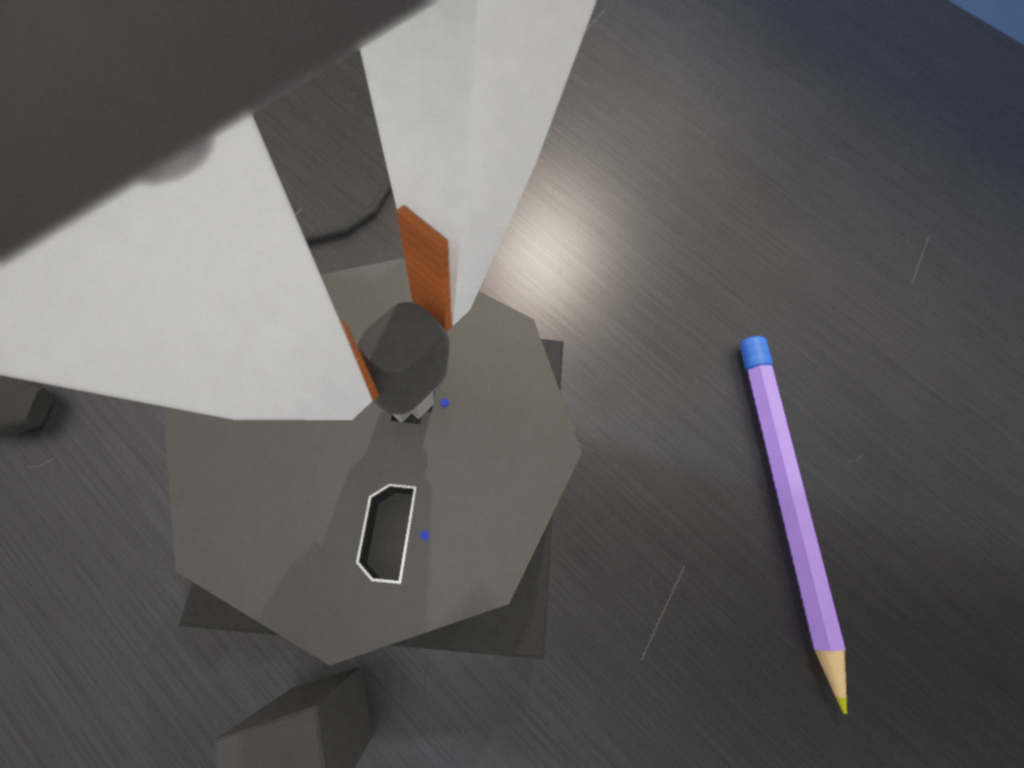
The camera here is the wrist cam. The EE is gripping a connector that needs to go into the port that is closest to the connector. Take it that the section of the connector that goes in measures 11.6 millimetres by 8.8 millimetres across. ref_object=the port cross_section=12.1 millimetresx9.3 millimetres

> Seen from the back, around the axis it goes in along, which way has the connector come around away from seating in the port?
Clockwise
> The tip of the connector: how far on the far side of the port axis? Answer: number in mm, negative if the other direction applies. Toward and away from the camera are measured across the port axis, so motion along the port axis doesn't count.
0.0
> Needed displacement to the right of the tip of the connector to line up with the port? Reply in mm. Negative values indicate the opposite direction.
0.0
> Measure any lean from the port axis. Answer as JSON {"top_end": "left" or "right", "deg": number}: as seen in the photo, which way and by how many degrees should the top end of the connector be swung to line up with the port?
{"top_end": "left", "deg": 3}
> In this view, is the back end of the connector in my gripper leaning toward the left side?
No
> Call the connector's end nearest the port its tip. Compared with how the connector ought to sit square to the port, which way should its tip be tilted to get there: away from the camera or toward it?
Toward it
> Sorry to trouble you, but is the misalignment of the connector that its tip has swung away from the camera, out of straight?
Yes
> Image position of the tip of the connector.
(409, 396)
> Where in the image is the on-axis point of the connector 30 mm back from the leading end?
(402, 347)
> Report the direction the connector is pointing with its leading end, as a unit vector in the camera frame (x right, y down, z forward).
[-0.15, 0.33, 0.93]
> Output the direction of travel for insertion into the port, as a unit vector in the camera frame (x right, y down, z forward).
[-0.09, 0.36, 0.93]
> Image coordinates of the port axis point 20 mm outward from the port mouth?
(400, 366)
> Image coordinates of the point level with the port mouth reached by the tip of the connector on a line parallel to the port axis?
(409, 398)
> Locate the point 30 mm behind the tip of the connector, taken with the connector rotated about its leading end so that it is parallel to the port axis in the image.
(393, 342)
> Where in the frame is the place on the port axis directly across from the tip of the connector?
(409, 396)
